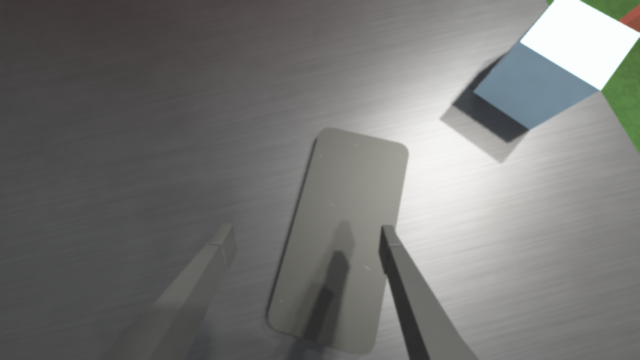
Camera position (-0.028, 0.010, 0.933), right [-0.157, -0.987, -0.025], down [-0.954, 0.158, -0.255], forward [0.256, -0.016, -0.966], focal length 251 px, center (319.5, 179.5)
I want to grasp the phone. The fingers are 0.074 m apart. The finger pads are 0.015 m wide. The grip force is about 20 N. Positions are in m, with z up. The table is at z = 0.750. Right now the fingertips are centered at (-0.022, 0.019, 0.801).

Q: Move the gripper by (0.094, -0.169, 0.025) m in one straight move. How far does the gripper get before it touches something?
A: All the way

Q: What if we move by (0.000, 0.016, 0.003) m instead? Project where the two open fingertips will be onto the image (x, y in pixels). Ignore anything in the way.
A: (202, 242) and (349, 244)
